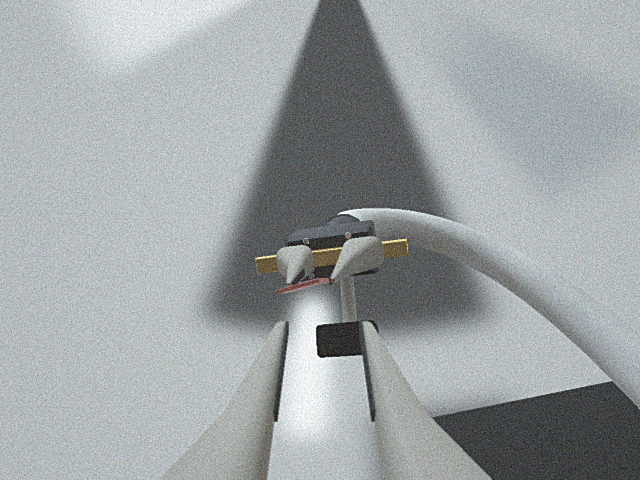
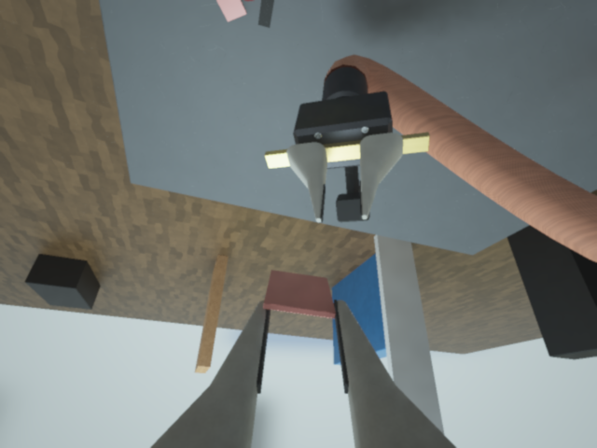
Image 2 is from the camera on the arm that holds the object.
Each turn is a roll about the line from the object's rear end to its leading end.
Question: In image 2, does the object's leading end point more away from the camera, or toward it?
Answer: away
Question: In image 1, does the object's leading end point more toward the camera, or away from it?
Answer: toward
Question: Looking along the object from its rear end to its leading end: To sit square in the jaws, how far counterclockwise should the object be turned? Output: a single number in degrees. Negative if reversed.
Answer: +9
